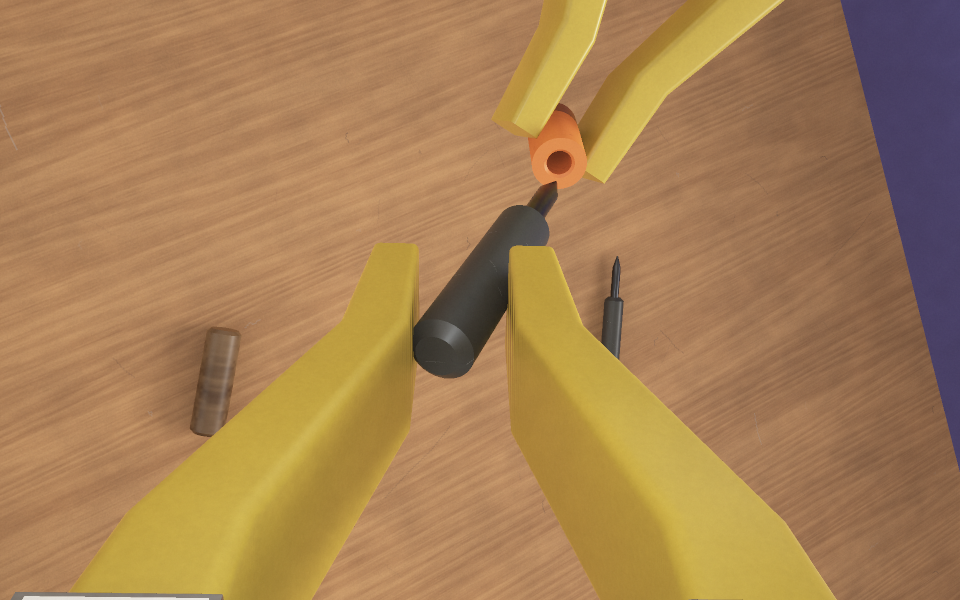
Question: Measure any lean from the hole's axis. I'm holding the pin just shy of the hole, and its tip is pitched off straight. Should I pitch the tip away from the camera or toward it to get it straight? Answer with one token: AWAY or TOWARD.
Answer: TOWARD

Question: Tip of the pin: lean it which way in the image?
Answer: Left

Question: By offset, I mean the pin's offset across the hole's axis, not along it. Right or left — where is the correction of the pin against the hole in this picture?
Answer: Right
